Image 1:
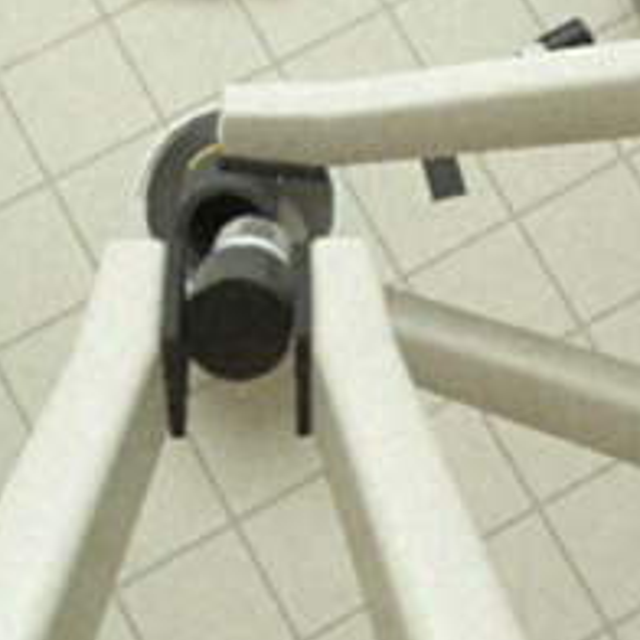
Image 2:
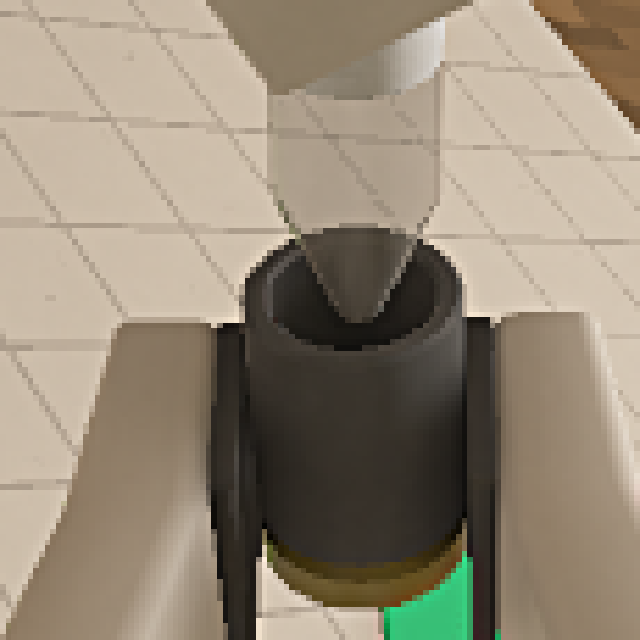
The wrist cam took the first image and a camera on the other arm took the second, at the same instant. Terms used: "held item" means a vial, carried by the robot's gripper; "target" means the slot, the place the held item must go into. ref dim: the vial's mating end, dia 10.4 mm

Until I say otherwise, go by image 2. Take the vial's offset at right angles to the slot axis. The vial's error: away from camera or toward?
Toward the camera.
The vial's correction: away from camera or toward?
Away from the camera.
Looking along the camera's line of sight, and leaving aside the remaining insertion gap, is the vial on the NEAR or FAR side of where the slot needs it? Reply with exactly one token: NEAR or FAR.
NEAR
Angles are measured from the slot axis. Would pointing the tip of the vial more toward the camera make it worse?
Yes
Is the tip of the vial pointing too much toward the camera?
Yes
